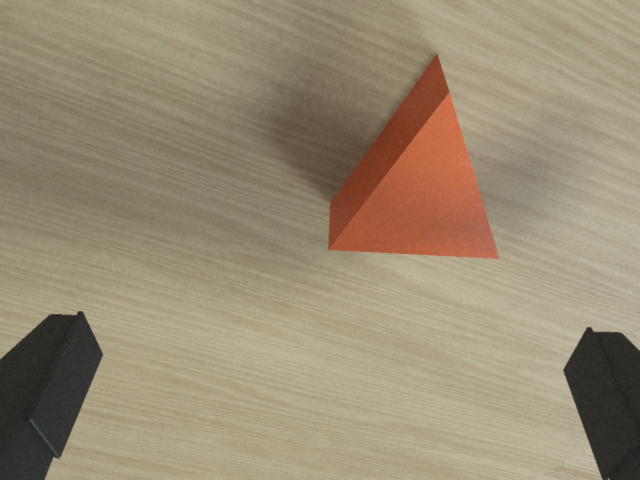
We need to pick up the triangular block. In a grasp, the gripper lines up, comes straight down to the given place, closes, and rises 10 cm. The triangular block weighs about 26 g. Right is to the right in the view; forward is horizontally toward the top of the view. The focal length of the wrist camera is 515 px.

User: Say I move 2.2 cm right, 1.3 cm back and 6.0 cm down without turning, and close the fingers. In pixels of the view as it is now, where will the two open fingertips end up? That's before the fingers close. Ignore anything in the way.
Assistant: (245, 207) and (570, 215)

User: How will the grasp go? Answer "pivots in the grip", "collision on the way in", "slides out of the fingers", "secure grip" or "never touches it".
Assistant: secure grip

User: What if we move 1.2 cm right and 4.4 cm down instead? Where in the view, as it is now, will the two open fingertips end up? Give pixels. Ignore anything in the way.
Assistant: (194, 204) and (564, 213)
